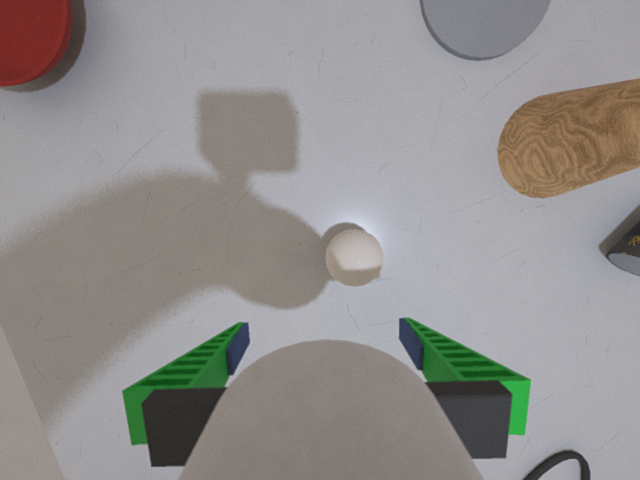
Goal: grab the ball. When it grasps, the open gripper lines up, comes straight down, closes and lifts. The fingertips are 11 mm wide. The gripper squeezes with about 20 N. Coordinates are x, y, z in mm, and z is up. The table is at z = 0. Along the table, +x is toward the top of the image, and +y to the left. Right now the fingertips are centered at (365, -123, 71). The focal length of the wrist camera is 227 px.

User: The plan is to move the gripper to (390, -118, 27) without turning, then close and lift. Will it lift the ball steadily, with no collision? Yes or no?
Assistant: No

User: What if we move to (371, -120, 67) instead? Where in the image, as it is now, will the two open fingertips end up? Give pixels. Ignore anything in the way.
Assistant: (244, 316) and (389, 312)

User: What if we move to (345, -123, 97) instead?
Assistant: (232, 413) and (417, 408)

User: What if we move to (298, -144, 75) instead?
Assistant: (292, 454) and (434, 450)

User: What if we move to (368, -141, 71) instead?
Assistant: (284, 327) and (434, 323)

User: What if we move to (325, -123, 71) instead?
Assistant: (252, 402) and (394, 398)

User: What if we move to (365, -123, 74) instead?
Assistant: (247, 335) and (399, 331)

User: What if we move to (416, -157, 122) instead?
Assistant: (312, 252) and (616, 243)

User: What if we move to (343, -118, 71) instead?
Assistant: (242, 371) and (387, 367)
